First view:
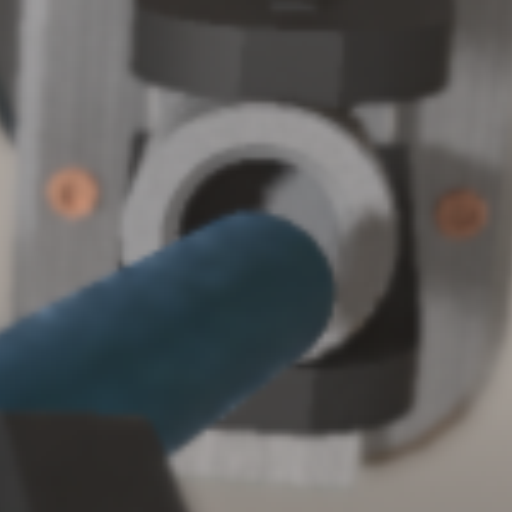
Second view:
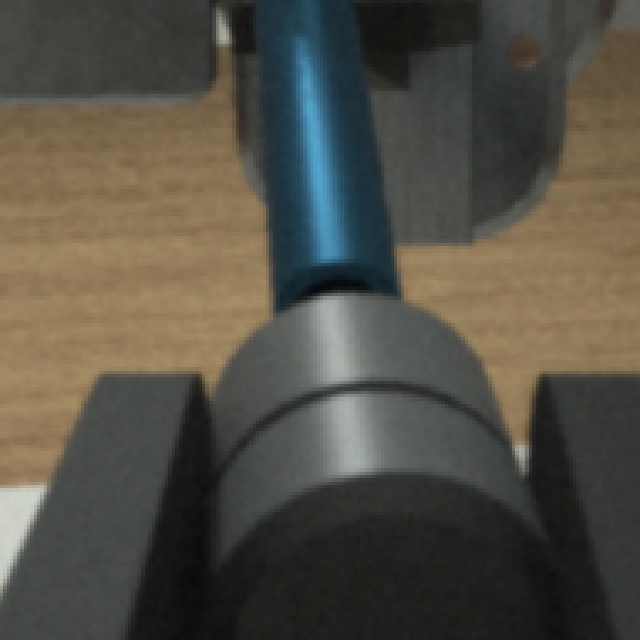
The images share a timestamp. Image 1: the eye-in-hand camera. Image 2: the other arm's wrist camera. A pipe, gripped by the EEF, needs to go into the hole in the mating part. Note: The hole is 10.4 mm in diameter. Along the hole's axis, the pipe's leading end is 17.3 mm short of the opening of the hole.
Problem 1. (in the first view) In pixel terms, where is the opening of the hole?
(258, 238)
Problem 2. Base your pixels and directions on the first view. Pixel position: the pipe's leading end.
(254, 291)
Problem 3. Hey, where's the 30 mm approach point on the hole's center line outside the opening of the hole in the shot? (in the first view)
(257, 329)
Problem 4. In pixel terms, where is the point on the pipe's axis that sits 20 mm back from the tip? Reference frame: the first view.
(155, 353)
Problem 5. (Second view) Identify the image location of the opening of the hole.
(352, 425)
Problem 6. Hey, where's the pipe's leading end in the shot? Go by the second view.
(338, 315)
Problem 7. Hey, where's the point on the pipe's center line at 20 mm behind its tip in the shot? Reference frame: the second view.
(322, 166)
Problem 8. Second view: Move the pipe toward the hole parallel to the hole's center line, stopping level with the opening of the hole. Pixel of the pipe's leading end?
(357, 422)
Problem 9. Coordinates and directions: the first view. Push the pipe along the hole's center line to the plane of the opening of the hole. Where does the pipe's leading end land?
(254, 243)
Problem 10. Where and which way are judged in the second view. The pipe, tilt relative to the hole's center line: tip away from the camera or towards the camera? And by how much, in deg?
14 deg away
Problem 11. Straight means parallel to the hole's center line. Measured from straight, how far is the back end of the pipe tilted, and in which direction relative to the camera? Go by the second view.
14°, toward the camera
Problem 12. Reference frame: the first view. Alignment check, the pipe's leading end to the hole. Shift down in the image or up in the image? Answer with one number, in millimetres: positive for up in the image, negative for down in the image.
0.3
